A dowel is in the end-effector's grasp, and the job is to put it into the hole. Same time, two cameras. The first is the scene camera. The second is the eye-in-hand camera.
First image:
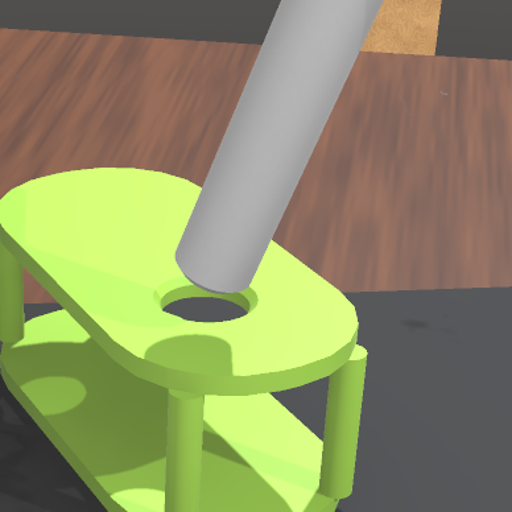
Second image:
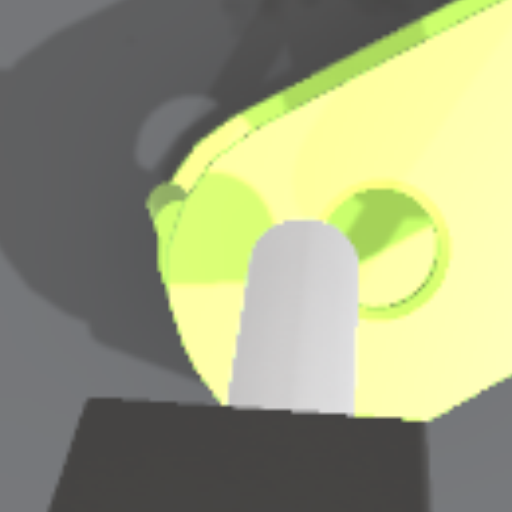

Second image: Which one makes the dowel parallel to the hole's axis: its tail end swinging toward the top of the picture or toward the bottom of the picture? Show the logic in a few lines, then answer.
Tip at (304, 263)
20 mm back along its center line: (295, 353)
If it were straight, that would be at (329, 290)
The difference has a component of 63.3 px toward the bottom of the picture
At about 10.6 px/mm, that's 63.3 / 10.6 = 6.0 mm
Its tail end leans asin(6.0 / 20) = 17° that way, so its tip points toward the top of the picture
Answer: Up
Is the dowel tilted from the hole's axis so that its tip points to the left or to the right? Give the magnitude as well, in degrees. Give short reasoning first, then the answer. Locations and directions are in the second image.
Tip at (304, 263)
20 mm back along its center line: (295, 353)
If it were straight, that would be at (329, 290)
The difference has a component of 32.7 px to the left
At about 10.57 px/mm, that's 32.7 / 10.57 = 3.1 mm
Its tail end leans asin(3.1 / 20) = 9° that way, so its tip points to the right
Answer: Right, 9°
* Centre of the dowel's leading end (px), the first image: (210, 274)
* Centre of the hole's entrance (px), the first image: (205, 297)
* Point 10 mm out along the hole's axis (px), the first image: (208, 236)
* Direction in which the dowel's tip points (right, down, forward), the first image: [-0.28, 0.72, 0.64]
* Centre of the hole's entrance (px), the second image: (381, 249)
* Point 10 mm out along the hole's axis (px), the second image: (396, 261)
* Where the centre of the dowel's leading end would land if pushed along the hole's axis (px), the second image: (295, 252)
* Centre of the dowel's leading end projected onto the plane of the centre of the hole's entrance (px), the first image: (207, 327)
